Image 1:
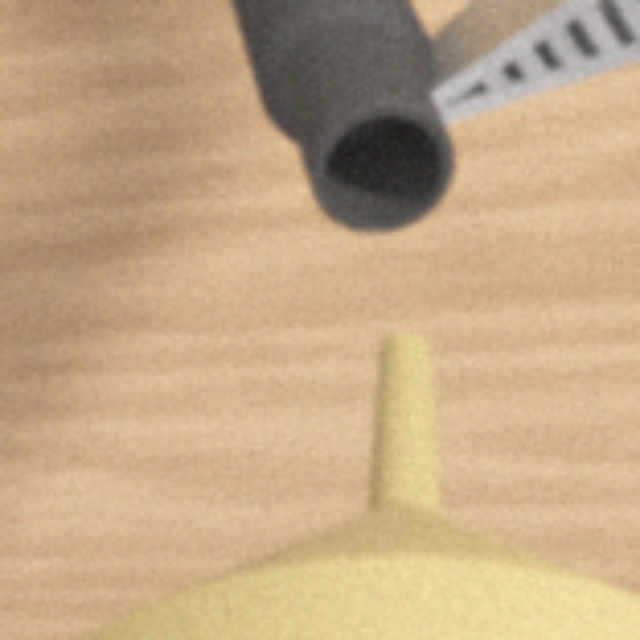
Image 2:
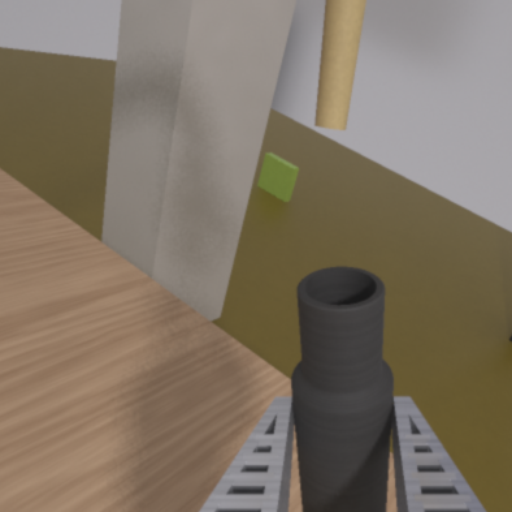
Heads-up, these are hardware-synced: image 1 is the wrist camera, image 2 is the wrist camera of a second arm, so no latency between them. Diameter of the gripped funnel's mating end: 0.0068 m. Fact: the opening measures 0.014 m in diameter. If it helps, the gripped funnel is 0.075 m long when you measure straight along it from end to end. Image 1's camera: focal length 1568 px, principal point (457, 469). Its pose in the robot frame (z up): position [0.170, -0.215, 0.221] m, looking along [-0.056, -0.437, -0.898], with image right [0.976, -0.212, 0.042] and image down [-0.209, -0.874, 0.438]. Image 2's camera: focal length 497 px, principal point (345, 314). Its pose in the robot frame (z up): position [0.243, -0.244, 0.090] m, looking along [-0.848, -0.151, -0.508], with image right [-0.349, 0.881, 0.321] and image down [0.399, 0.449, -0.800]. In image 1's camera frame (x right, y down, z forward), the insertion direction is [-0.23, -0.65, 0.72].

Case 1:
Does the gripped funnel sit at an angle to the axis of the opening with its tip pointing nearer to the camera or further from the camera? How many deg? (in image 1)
Further, 6°
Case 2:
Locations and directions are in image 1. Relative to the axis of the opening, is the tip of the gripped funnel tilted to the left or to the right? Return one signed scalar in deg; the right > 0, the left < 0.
+11
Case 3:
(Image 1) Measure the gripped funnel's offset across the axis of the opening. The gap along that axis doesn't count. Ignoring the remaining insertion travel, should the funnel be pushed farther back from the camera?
No.
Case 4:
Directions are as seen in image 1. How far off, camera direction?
2.9 mm too far from the camera.
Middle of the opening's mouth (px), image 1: (383, 171)
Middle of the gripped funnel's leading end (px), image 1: (405, 353)
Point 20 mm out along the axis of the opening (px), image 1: (421, 270)
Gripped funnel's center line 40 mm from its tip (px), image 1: (403, 634)
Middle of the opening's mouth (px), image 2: (340, 286)
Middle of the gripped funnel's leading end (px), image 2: (330, 127)
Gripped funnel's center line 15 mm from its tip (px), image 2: (342, 28)
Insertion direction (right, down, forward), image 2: [0.01, 0.84, 0.55]
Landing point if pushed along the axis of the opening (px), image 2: (333, 273)
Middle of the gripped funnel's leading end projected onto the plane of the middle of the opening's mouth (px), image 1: (353, 205)
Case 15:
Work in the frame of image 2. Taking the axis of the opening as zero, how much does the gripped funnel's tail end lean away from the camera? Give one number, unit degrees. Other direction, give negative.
+9
